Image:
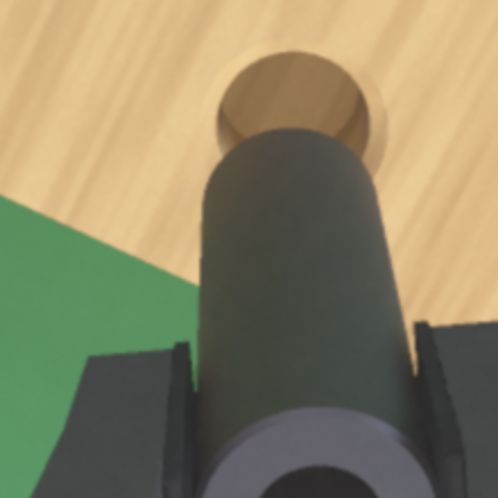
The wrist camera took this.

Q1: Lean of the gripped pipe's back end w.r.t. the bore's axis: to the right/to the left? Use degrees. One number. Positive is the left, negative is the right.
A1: 0

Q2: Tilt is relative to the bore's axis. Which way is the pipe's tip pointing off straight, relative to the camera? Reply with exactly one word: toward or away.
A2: toward

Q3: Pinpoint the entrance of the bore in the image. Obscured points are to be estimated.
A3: (293, 131)

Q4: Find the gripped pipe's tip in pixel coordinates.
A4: (290, 211)

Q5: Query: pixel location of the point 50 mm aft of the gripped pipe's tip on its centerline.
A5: (311, 447)

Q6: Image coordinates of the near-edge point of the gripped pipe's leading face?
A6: (282, 127)

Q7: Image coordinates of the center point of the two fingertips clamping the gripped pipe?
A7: (307, 397)

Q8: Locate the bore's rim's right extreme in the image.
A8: (371, 123)

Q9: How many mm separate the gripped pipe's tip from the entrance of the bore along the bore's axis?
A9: 32.7 mm

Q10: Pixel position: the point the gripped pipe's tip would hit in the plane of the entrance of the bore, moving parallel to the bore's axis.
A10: (282, 126)
